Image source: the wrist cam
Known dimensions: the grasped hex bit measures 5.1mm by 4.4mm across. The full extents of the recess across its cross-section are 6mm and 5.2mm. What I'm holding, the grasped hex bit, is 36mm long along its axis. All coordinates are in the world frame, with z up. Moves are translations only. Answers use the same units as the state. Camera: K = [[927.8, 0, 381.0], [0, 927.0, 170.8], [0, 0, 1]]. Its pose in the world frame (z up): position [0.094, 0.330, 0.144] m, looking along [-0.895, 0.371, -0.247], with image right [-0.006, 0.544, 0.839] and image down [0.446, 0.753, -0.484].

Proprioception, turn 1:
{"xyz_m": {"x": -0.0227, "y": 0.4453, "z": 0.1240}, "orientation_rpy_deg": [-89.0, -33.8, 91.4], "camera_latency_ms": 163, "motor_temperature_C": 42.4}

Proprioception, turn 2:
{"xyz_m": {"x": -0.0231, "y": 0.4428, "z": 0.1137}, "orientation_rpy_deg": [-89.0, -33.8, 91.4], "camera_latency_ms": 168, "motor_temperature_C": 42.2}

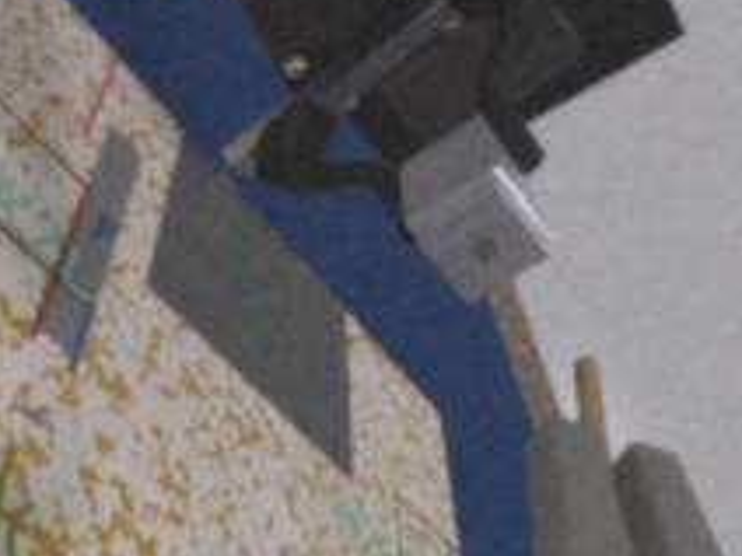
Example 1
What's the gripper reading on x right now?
-0.0231 m
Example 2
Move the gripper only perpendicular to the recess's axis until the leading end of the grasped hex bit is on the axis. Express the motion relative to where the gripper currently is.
{"x": 0.0009, "y": -0.0266, "z": -0.0060}
